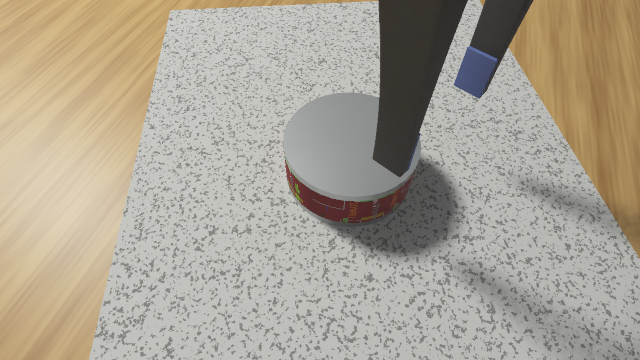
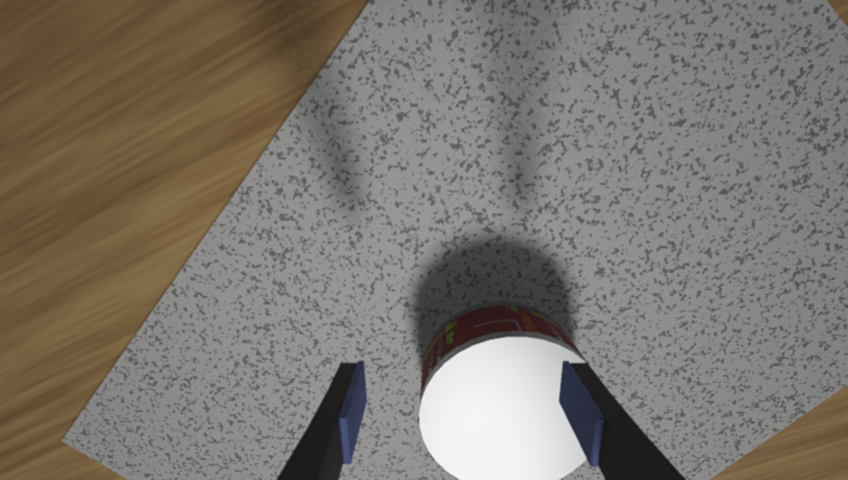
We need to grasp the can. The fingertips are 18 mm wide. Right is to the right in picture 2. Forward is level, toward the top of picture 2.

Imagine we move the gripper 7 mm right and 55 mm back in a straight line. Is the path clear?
Yes.
